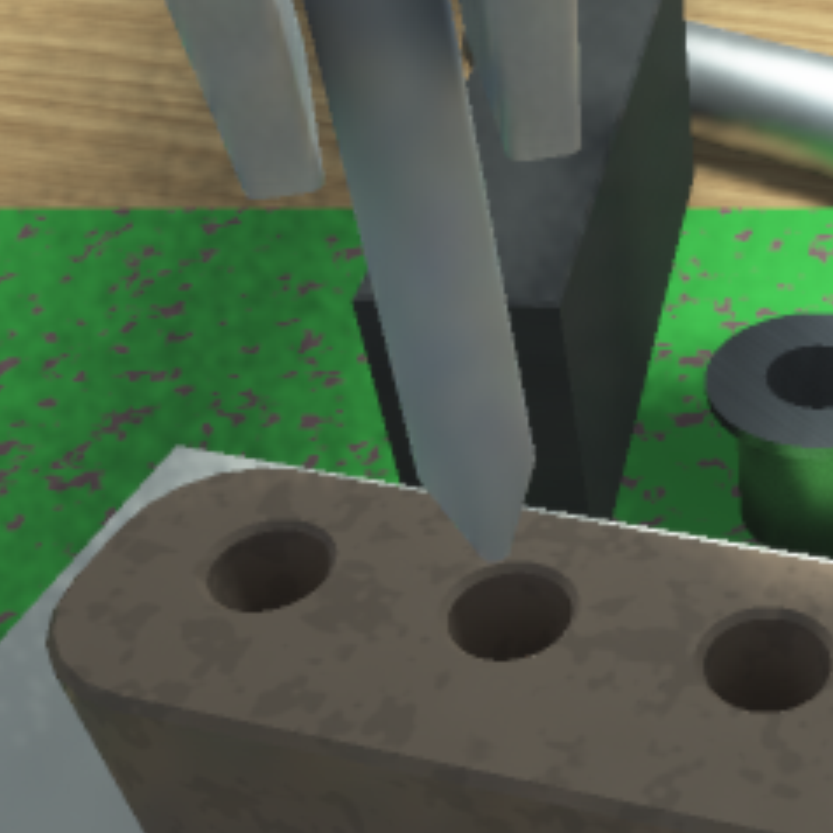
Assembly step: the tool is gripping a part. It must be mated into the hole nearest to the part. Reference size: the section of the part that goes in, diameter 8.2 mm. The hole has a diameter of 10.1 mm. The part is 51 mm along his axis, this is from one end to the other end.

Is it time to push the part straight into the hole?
Not yet. Tilt the part's top 11 degrees toward the viewer, pivoting on its bottom. Move the part 4.2 mm away from the viewer. Then guide it straight in.
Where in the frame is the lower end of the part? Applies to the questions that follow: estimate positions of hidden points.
(495, 554)
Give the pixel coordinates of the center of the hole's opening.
(508, 609)
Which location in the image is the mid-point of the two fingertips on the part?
(399, 98)
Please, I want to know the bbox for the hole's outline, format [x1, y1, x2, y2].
[445, 567, 571, 654]
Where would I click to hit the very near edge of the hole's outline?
(518, 653)
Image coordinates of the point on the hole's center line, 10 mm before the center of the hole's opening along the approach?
(489, 516)
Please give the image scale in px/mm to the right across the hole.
12.6
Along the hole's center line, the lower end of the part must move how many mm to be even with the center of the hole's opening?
9.8 mm
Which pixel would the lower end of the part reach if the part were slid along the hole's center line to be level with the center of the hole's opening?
(515, 645)
